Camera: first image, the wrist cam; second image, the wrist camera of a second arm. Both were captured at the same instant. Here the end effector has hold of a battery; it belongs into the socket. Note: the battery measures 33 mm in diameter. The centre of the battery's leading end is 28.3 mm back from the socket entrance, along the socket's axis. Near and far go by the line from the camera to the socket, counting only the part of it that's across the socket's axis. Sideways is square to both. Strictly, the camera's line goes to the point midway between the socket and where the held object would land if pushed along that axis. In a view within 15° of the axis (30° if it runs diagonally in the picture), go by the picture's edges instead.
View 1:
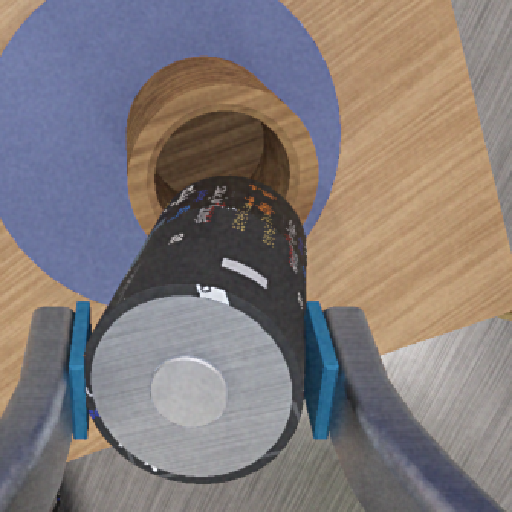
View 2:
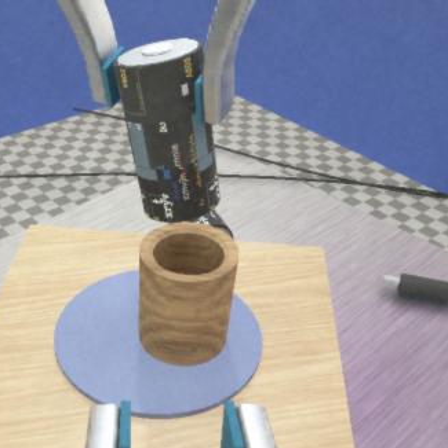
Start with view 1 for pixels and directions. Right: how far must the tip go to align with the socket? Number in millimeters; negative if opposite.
4.7
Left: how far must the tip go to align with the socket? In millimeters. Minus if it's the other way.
-4.7
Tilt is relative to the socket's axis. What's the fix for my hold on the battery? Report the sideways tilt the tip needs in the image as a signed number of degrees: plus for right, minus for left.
-12°
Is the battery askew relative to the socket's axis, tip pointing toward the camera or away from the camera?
away
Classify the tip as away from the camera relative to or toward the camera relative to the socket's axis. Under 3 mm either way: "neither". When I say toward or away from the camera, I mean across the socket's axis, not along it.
away
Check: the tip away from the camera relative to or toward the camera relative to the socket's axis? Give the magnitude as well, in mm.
away, 6.2 mm
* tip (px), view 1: (229, 248)
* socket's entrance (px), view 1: (223, 180)
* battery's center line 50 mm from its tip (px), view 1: (199, 355)
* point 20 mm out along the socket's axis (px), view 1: (234, 204)
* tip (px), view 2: (181, 204)
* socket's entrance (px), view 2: (189, 250)
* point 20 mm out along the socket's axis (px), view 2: (191, 213)
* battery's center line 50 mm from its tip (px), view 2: (162, 83)
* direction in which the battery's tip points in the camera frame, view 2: [0.19, 0.76, 0.62]
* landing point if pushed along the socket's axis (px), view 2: (178, 257)
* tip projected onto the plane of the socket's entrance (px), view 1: (214, 209)
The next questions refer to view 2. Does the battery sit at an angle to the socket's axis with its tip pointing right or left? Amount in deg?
right, 12 degrees
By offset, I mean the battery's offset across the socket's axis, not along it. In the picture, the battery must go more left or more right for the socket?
More right
